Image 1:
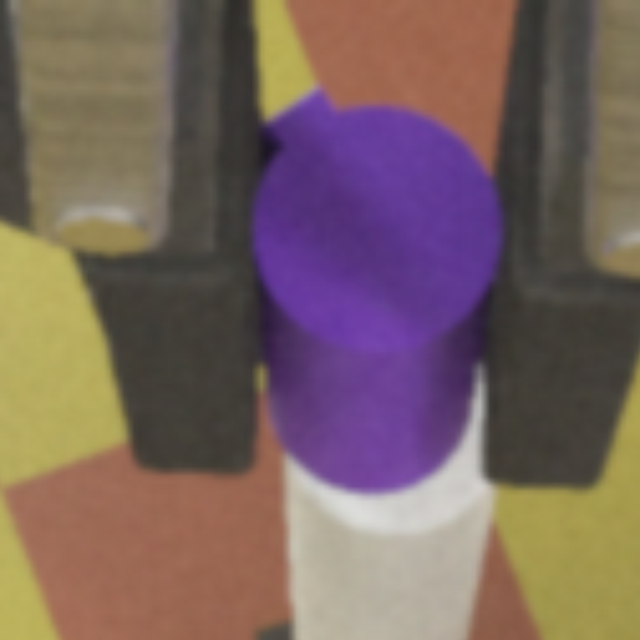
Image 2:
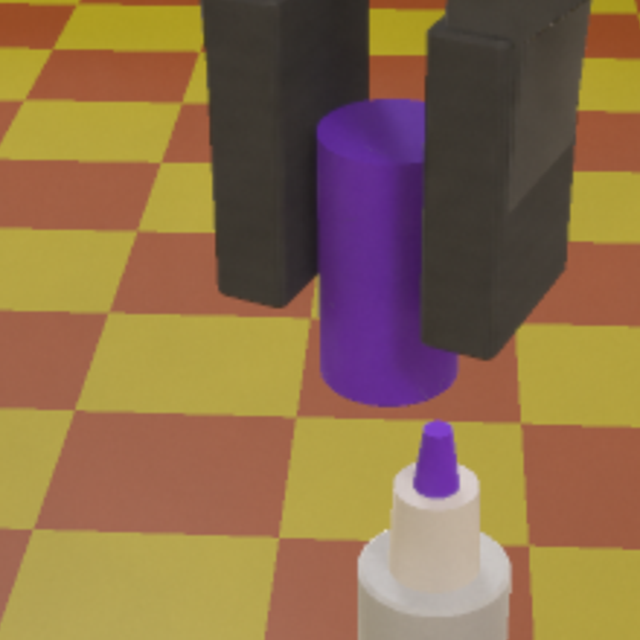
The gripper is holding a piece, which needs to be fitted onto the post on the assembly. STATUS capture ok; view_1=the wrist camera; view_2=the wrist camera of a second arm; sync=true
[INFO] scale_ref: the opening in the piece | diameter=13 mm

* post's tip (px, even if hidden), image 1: (400, 332)
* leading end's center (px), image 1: (370, 393)
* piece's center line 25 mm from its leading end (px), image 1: (375, 254)
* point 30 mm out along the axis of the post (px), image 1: (411, 164)
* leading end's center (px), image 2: (388, 370)
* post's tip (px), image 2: (438, 429)
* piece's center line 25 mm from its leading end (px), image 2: (391, 166)
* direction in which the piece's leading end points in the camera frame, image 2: [0.02, 0.80, 0.60]
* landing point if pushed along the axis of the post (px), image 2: (387, 466)
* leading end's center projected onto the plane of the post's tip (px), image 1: (368, 452)

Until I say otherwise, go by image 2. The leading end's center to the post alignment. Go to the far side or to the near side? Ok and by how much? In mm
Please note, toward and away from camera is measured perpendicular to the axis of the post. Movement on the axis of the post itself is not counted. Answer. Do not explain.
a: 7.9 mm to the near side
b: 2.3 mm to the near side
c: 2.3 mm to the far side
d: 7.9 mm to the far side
d

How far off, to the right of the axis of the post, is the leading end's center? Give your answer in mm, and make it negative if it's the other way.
-5.8
